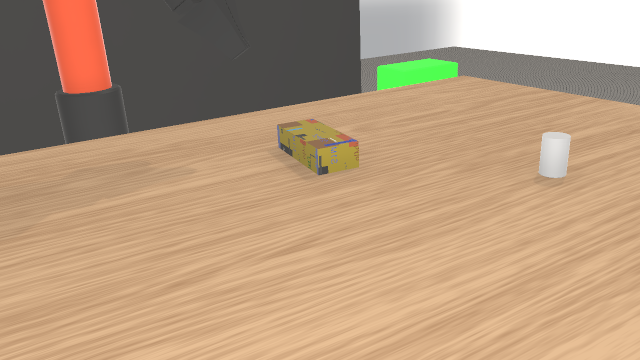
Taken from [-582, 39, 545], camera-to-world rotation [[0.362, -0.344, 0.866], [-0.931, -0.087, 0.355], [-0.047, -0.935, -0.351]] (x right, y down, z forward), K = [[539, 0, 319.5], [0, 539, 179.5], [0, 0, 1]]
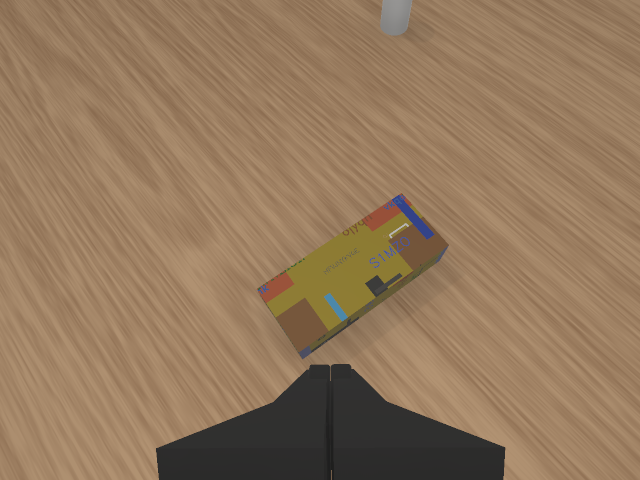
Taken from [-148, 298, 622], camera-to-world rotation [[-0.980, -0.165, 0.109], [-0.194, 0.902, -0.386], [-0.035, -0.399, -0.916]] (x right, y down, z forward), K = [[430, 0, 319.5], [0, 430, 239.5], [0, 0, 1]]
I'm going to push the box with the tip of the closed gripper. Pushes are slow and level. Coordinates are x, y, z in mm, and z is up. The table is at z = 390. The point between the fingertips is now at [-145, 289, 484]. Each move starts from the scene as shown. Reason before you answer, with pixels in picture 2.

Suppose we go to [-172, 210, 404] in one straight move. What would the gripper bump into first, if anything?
Path of the gripper's tip: [330, 395] to [409, 262]
Height above the table: 94 mm to 14 mm
After 98 mm, a finger hits the box at [391, 285].
Answer: The box

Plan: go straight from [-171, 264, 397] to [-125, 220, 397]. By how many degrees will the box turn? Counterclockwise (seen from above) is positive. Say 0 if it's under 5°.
Center of mass: [353, 274]
Path: [393, 364] to [320, 268]
Looking along the push, its line passes 11 mm left of the center of mass.
Pushing on the left turns it clockwise.
Answer: -42

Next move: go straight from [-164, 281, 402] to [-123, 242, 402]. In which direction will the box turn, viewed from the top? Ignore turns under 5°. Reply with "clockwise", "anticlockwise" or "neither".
Center of mass: [353, 274]
Path: [376, 397] to [308, 303]
Looking along the push, its line passes 29 mm left of the center of mass.
Pushing on the left turns it clockwise.
Answer: clockwise

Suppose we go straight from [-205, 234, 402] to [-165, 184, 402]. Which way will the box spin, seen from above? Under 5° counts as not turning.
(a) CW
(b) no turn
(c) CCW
Center of mass: [353, 274]
Path: [467, 317] to [401, 218]
Looking along the push, its line passes 40 mm right of the center of mass.
Pushing on the right turns it counterclockwise.
Answer: c

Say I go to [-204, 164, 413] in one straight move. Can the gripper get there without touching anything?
Path of the gripper's tip: [330, 395] to [479, 188]
Height above the table: 94 mm to 23 mm
Nothing is in the way.
Answer: Yes
